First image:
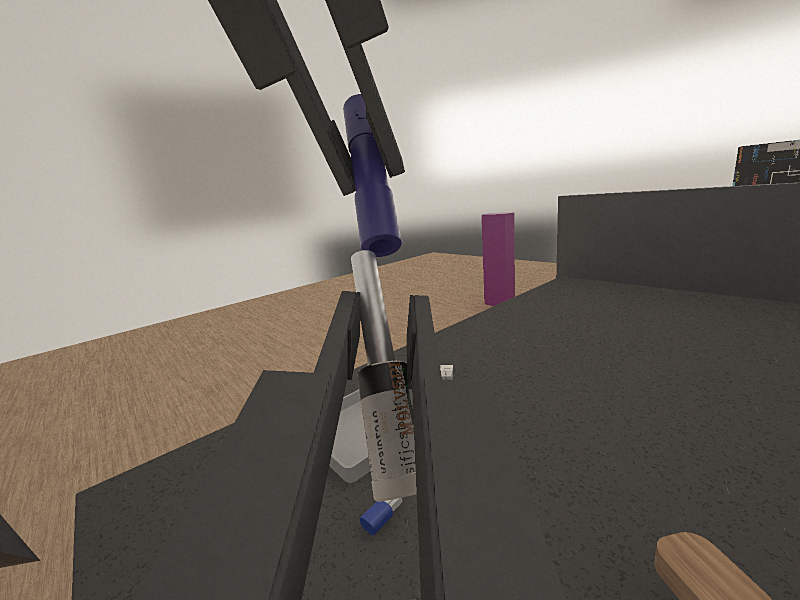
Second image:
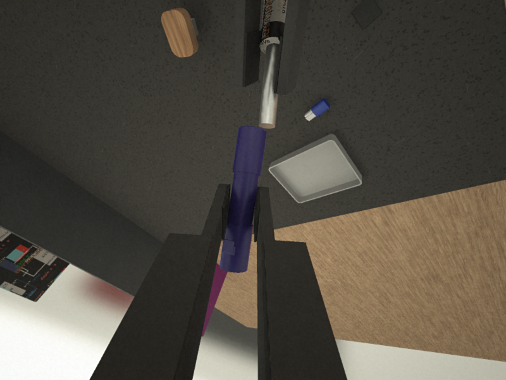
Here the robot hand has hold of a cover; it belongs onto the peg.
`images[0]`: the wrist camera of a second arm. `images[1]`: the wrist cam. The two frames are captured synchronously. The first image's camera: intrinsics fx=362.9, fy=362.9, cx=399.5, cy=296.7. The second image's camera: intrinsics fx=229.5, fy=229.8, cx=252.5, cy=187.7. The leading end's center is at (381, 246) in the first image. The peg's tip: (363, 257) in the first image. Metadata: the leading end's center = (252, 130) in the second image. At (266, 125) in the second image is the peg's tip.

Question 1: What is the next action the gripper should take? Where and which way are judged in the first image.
Shift the cover 7.6 mm to the left. Then push it straight on.
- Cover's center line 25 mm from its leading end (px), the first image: (373, 195)
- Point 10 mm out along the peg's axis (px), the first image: (359, 235)
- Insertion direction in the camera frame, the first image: [0.19, 0.89, -0.42]
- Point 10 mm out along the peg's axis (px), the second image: (265, 143)
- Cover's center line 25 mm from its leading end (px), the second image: (246, 174)
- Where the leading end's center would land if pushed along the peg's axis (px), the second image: (253, 125)
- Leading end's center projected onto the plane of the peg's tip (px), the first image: (382, 253)
